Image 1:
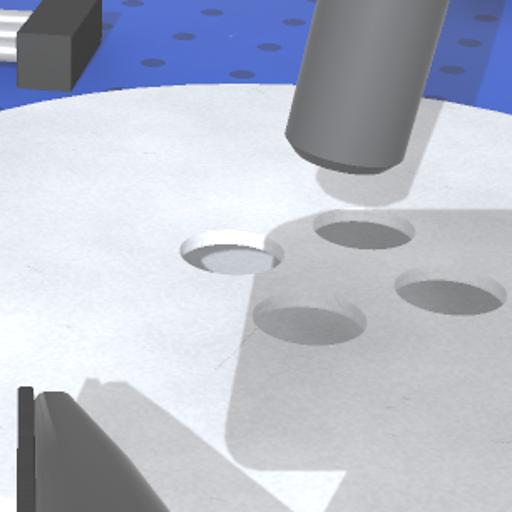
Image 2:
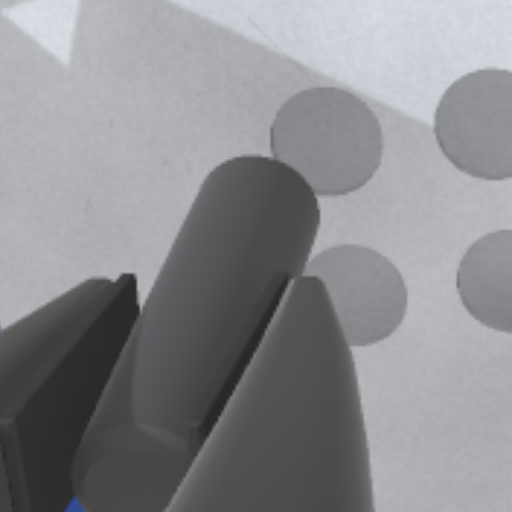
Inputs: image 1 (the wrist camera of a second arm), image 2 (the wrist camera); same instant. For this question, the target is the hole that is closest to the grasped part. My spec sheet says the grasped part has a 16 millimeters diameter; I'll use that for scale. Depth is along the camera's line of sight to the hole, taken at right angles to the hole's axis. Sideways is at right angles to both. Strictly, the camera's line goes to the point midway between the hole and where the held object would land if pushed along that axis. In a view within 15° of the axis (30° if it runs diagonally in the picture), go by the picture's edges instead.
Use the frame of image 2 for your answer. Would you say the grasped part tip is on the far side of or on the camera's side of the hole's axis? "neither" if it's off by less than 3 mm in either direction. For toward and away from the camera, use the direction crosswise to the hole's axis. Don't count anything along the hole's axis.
neither
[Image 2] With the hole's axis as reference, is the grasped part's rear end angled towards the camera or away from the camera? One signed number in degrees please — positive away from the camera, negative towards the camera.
+8
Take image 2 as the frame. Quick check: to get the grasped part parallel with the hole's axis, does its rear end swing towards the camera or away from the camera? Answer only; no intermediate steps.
Towards
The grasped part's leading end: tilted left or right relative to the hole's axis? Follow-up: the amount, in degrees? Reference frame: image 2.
Left, 5°
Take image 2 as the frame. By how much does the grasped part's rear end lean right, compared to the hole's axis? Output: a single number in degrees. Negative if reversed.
+5
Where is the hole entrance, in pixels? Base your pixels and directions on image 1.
x=309, y=318
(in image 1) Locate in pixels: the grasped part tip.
x=340, y=157
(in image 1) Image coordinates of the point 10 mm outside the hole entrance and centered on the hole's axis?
x=316, y=255
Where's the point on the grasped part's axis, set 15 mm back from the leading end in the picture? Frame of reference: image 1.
x=370, y=45
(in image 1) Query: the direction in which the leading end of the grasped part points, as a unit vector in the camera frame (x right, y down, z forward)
[-0.14, 0.85, 0.51]
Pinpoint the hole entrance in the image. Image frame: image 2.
x=326, y=142
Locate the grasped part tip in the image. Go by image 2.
x=260, y=205
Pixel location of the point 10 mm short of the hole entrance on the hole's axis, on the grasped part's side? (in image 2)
x=313, y=164
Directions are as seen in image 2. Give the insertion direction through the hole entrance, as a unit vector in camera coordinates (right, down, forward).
[0.00, -0.42, 0.91]
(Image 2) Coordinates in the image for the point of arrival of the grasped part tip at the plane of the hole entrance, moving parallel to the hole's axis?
x=299, y=142
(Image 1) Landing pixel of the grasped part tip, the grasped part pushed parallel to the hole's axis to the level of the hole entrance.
x=321, y=330
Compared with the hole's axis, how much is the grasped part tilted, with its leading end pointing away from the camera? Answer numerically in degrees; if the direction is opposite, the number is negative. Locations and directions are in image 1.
-4
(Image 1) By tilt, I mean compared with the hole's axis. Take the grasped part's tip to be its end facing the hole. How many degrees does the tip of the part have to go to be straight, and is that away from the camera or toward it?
4°, away from the camera
